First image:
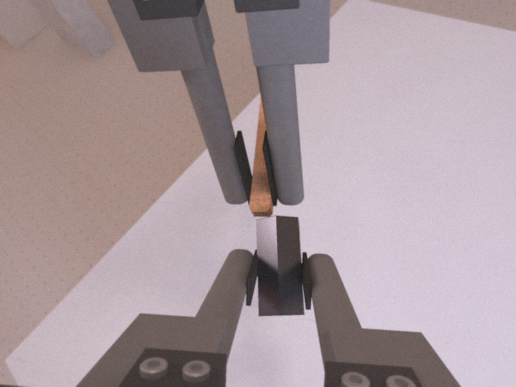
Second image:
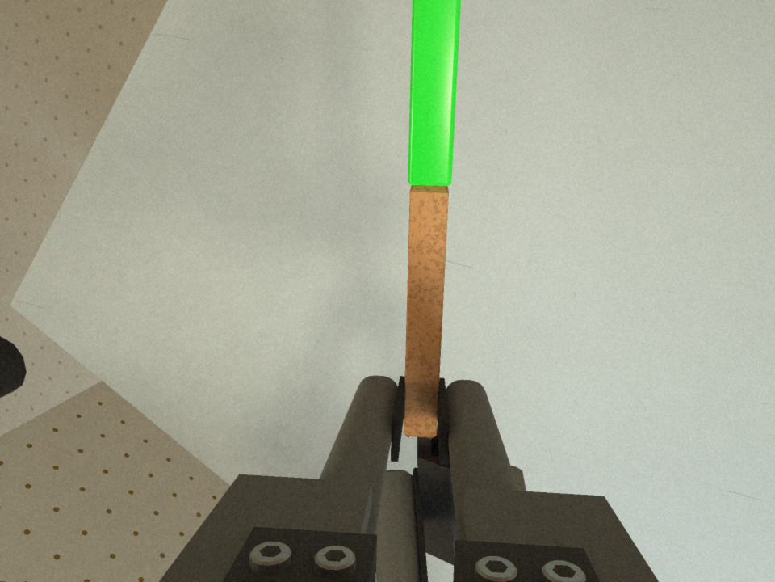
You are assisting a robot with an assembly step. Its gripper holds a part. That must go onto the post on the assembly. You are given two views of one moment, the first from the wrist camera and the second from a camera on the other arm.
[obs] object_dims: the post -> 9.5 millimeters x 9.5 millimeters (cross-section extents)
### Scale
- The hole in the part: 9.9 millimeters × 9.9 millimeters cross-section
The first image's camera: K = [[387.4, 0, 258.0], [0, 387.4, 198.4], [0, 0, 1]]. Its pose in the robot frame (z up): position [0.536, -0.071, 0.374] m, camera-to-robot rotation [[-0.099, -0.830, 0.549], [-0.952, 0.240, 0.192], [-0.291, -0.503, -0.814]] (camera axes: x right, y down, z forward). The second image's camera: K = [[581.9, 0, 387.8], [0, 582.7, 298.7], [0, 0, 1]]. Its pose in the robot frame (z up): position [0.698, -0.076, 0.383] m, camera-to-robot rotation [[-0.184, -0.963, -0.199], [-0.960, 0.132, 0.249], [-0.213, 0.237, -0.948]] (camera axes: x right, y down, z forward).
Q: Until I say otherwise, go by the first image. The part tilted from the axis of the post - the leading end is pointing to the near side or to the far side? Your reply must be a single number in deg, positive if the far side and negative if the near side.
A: -7

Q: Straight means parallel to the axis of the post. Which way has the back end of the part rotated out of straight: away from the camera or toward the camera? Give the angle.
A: Away from the camera, 7°

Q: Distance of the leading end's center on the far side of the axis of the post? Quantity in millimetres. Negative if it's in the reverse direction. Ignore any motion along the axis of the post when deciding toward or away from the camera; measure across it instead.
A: -2.1

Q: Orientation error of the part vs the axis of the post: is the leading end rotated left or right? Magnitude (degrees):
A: left, 6°
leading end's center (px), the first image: (278, 220)
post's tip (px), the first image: (260, 214)
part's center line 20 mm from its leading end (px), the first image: (280, 266)
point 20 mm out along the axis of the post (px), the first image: (256, 257)
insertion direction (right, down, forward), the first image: [0.09, -0.91, 0.40]
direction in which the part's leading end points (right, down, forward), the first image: [-0.03, -0.96, 0.29]
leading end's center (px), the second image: (447, 443)
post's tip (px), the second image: (420, 431)
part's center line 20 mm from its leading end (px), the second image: (450, 493)
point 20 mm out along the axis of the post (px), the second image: (417, 487)
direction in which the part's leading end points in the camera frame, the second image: [-0.09, -0.88, -0.47]
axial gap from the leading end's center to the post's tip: 3.3 mm
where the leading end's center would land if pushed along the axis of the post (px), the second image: (448, 434)
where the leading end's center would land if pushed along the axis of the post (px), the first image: (278, 214)

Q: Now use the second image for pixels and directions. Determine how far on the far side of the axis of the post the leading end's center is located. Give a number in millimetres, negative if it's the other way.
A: -0.6
